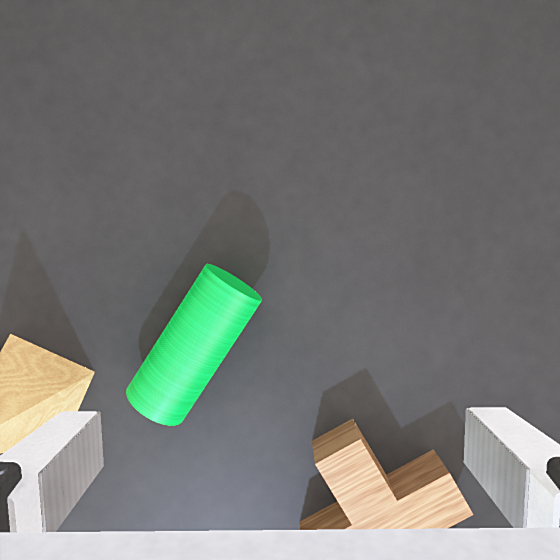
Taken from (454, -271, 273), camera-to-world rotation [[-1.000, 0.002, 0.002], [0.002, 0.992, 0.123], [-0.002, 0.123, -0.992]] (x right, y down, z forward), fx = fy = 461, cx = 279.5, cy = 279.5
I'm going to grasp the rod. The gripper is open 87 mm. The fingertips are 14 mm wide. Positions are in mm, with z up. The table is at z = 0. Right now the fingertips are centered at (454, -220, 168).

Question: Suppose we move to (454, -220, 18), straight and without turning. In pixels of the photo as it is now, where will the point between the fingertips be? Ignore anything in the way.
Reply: (281, 314)

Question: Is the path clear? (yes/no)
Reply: no

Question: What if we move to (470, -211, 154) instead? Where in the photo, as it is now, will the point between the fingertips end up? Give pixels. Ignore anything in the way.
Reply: (223, 446)

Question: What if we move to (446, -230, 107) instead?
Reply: (302, 333)

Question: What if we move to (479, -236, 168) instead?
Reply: (177, 372)

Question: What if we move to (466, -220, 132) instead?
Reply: (242, 383)
